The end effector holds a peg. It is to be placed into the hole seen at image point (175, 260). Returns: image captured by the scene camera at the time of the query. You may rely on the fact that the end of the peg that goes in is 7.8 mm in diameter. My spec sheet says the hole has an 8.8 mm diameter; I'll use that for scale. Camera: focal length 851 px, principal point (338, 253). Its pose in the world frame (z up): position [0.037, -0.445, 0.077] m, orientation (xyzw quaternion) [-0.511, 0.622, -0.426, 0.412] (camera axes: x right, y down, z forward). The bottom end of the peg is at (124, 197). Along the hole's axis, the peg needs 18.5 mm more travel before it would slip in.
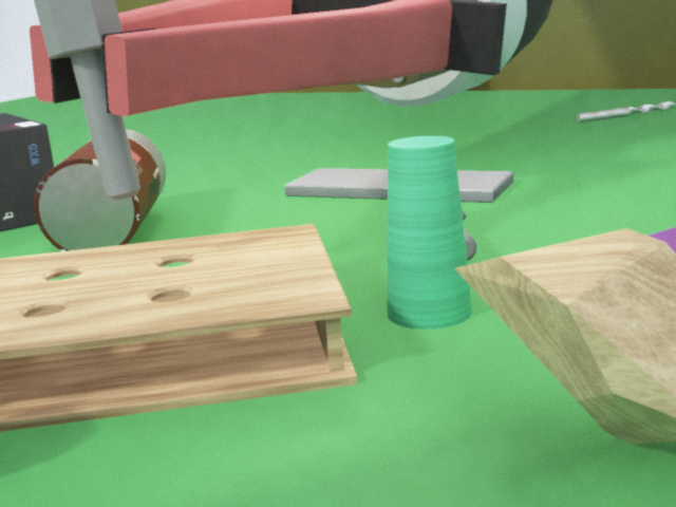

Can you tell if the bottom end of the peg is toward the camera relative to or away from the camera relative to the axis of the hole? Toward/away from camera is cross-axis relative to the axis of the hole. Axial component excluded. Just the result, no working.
Toward

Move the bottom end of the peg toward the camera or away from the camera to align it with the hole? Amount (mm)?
Away, 6 mm

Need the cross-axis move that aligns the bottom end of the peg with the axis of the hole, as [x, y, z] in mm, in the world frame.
[7.1, -8.7, 0.0]

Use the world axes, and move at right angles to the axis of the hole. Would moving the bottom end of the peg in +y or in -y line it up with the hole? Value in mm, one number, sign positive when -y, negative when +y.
9

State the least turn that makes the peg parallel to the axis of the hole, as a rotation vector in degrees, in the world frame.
[6, -5, 0]

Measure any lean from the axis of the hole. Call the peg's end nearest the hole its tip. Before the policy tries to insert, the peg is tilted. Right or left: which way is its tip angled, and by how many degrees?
Right, 5 degrees

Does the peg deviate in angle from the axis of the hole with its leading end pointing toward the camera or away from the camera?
Toward

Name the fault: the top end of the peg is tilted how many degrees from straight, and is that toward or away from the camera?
6 degrees away from the camera

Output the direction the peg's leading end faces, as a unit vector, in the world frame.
[-0.09, -0.11, -0.99]
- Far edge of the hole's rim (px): (174, 255)
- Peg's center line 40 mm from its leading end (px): (79, 19)
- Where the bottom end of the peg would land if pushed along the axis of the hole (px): (136, 273)
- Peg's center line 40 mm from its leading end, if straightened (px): (96, 16)
